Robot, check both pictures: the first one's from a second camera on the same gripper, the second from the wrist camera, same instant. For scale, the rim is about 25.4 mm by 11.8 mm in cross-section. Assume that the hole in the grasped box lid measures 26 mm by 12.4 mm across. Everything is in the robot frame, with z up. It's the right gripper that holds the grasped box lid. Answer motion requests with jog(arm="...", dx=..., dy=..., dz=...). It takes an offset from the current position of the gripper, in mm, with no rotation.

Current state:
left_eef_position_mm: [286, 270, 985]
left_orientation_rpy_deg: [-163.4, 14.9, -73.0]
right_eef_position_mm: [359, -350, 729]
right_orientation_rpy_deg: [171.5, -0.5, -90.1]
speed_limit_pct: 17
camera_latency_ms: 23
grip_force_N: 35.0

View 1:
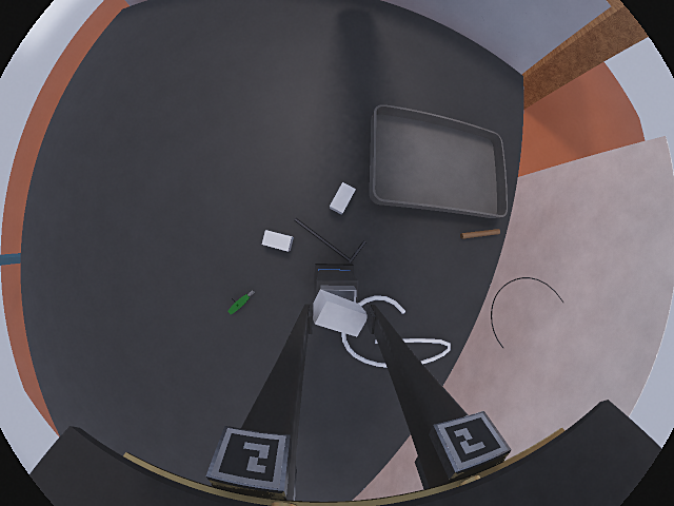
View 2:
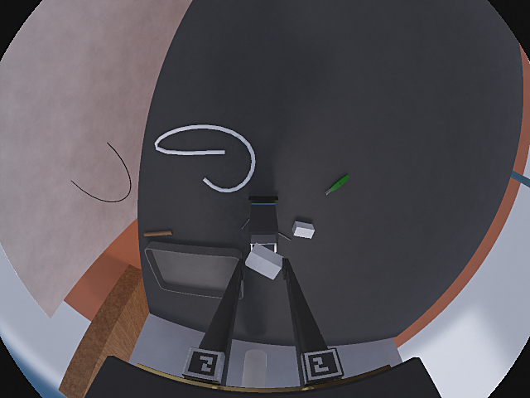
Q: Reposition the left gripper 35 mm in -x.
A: jog(arm="left", dx=-35, dy=0, dz=0)
